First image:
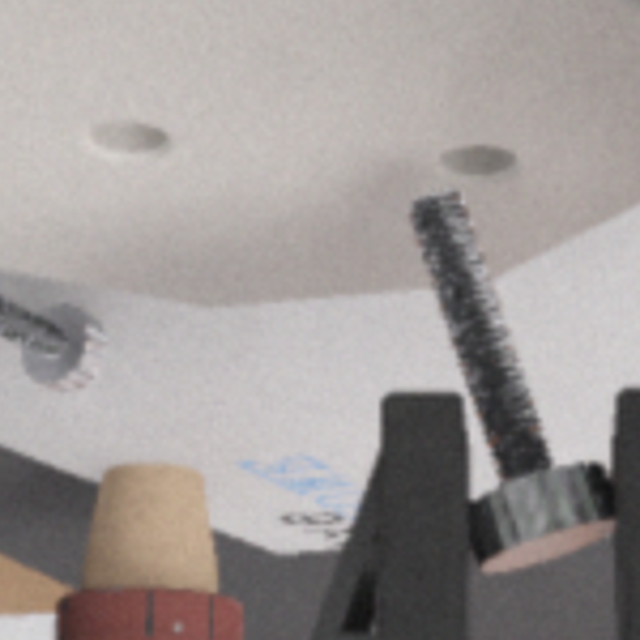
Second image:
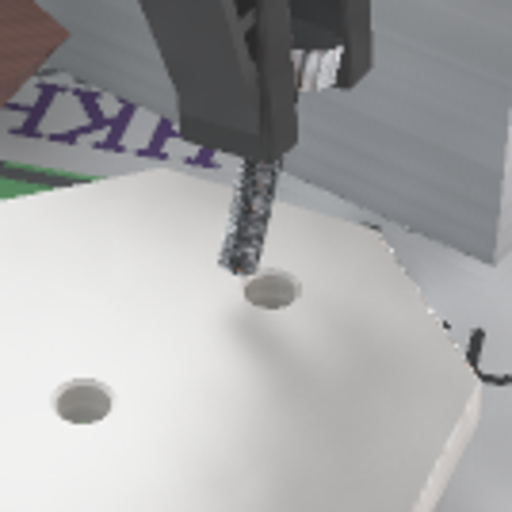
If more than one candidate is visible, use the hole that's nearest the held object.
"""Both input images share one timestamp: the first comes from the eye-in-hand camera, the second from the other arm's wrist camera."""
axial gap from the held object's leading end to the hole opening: 4.5 mm
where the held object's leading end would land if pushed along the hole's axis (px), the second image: (236, 296)
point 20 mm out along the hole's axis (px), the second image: (276, 154)
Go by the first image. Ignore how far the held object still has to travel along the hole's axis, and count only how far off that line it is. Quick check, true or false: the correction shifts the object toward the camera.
False
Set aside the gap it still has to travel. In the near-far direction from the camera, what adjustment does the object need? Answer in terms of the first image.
Move it farther from the camera.
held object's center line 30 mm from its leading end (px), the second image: (291, 34)
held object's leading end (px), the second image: (237, 267)
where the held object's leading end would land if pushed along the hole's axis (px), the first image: (433, 153)
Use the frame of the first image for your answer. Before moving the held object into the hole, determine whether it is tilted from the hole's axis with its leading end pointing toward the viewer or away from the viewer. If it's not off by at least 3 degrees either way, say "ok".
ok
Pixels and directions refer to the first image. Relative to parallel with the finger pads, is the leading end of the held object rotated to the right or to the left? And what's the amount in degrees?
left, 17 degrees
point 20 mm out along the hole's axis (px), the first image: (480, 389)
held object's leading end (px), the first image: (433, 201)
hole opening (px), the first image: (478, 165)
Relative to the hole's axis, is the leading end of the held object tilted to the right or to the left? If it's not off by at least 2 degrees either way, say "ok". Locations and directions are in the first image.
left
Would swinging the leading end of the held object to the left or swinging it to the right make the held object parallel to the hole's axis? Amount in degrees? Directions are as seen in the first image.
right, 18 degrees
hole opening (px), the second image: (270, 288)
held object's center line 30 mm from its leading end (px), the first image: (550, 543)
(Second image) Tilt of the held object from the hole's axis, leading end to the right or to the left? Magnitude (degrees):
left, 10 degrees
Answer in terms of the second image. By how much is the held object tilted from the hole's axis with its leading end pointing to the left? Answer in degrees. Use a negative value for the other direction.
+10
